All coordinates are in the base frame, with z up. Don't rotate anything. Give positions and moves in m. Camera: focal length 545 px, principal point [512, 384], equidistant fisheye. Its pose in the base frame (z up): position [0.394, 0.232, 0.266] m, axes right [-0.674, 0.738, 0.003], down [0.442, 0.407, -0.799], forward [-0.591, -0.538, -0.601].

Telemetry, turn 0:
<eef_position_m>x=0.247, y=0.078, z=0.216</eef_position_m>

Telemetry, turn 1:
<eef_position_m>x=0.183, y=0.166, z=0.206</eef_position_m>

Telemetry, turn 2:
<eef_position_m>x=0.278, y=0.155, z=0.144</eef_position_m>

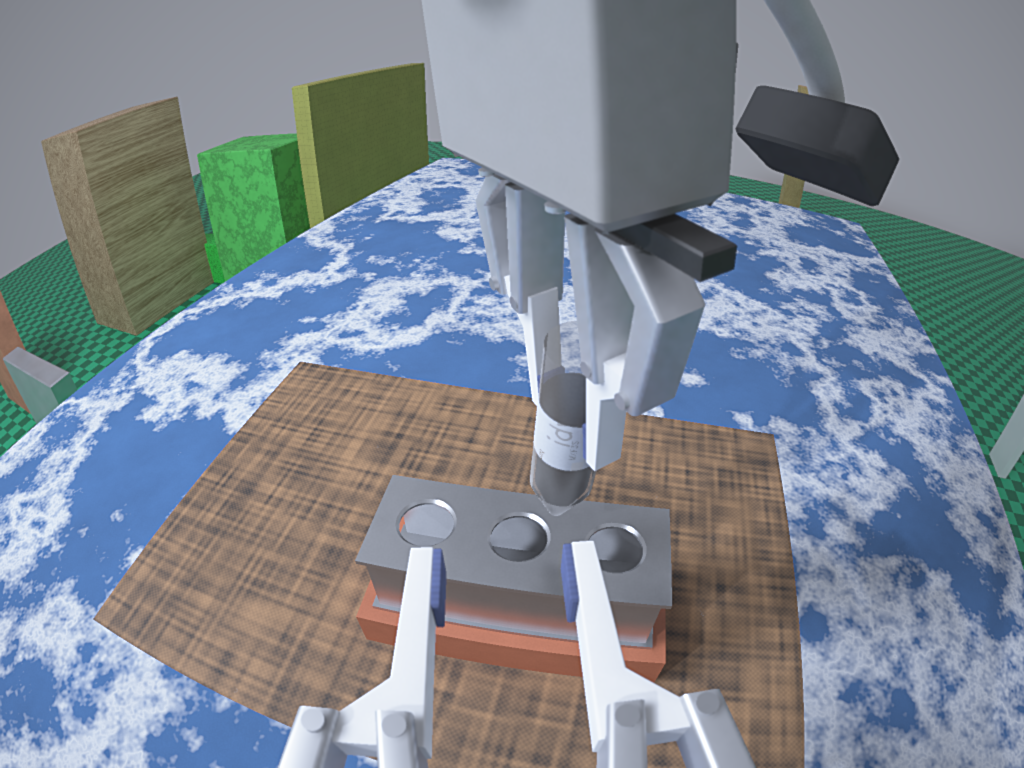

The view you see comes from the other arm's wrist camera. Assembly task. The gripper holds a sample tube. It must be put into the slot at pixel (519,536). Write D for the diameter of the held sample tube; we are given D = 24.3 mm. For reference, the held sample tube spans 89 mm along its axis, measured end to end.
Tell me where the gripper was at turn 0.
x=0.247, y=0.078, z=0.216
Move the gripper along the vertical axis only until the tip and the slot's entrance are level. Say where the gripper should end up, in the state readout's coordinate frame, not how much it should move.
x=0.278, y=0.155, z=0.121
